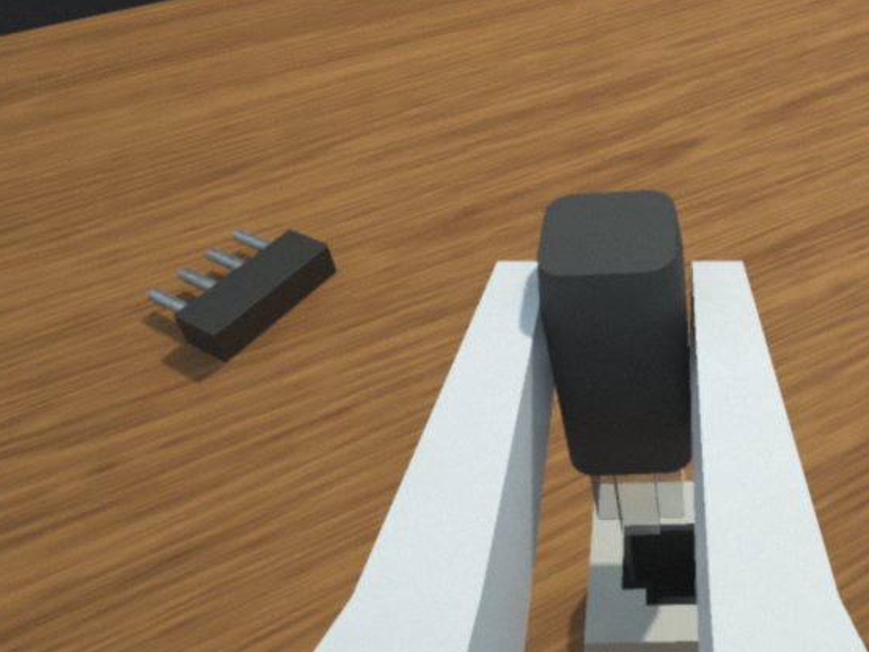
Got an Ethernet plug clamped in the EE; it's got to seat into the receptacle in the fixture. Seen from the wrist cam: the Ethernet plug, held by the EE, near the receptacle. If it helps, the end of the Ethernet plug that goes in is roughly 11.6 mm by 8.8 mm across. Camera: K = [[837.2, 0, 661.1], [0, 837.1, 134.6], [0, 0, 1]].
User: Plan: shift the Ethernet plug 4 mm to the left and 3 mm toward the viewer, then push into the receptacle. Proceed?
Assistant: Not yet. That move goes the wrong way. Shift the Ethernet plug 4 mm to the right and 3 mm toward the viewer. Then guide it straight in.
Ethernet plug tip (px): (642, 496)
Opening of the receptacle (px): (673, 555)
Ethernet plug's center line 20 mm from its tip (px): (629, 401)
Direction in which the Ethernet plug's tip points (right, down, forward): [0.06, 0.82, 0.56]
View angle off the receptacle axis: 30 degrees
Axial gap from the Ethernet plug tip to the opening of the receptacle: 10 mm
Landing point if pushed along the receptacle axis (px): (646, 539)
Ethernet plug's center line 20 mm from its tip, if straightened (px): (632, 400)
